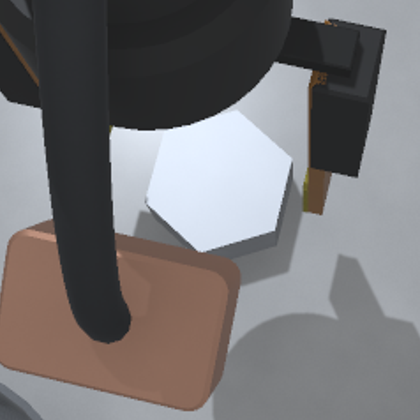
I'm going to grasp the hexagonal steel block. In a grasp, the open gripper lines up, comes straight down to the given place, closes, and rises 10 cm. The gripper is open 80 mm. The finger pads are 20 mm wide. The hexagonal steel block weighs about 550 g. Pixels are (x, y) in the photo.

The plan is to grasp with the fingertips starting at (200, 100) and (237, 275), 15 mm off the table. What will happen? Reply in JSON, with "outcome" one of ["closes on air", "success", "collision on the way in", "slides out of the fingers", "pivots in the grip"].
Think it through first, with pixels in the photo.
Way in: clear.
The fingers overlap it by 11 mm from their tips.
Width at the pads: 56 mm
Once gripped, the pads press on it head-on.
Weight: about 550 g
Center of mass: (221, 189), 1 mm horizontally from the middle of where it's gripped
The pads can hold that.
Answer: {"outcome": "success"}
